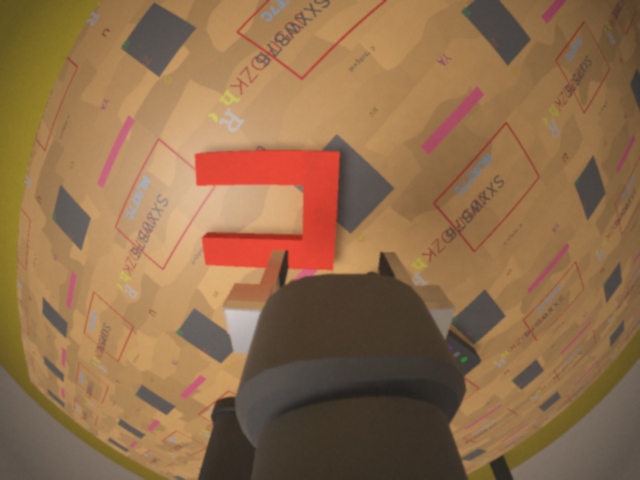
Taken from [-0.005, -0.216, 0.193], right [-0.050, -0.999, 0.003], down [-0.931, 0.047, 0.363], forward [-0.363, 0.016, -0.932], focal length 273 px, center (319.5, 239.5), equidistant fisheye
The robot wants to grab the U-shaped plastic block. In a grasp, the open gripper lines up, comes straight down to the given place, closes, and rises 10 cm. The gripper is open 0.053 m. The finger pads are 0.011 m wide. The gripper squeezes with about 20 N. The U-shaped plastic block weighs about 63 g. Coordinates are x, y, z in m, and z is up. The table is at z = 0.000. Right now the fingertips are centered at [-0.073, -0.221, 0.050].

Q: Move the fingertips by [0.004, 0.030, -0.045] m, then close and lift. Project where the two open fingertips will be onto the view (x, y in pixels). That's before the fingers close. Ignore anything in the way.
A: [254, 229] and [325, 230]

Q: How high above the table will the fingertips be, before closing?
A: 0.005 m

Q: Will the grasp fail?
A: Yes.
